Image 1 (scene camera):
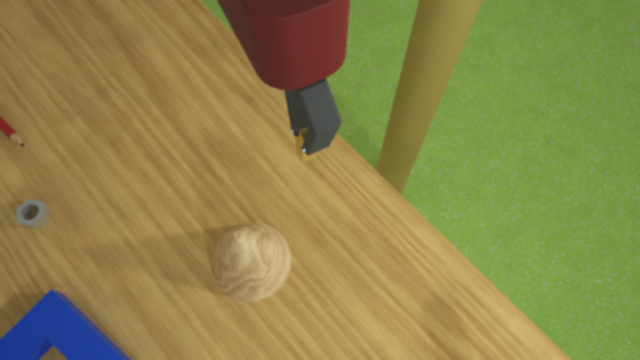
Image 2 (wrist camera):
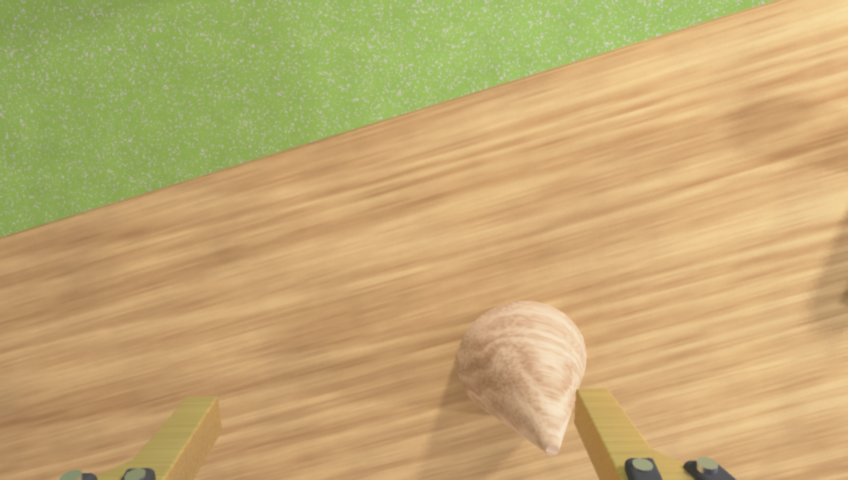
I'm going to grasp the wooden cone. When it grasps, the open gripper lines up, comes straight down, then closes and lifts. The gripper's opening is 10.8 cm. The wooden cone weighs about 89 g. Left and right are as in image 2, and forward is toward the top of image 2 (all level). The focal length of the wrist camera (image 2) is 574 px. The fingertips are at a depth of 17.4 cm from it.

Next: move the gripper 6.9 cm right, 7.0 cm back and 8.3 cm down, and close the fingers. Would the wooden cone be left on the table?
No

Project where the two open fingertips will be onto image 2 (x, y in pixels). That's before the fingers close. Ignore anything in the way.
[438, 445] and [665, 440]

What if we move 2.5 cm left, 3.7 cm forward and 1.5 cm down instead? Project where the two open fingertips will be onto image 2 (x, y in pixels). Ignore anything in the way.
[145, 284] and [491, 276]

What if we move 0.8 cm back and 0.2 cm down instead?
[225, 433] and [571, 426]
